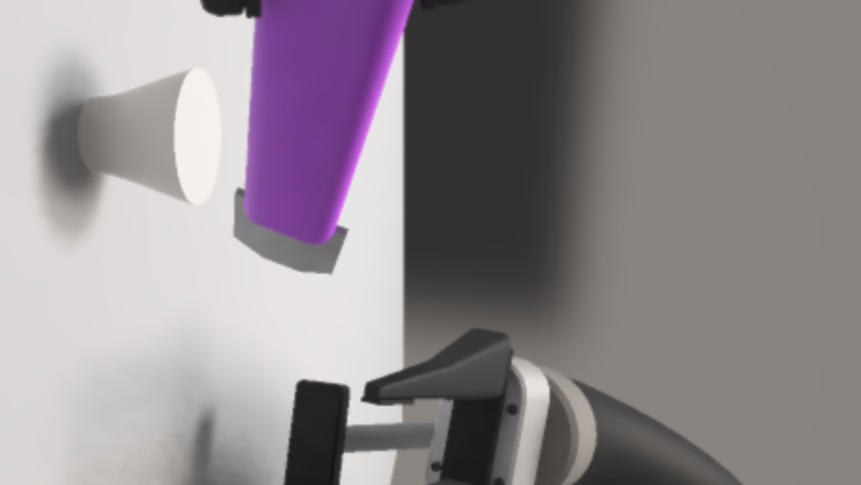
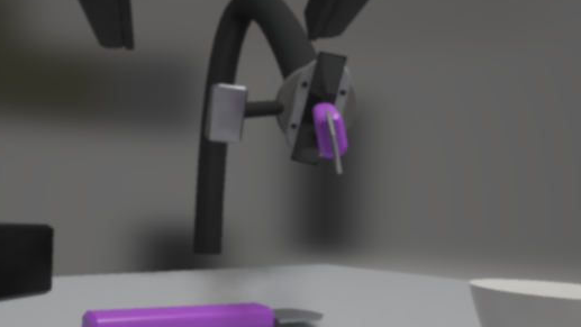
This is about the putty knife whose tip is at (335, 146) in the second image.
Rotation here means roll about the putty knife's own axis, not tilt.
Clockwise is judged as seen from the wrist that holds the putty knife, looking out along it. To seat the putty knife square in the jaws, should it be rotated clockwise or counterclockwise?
counterclockwise
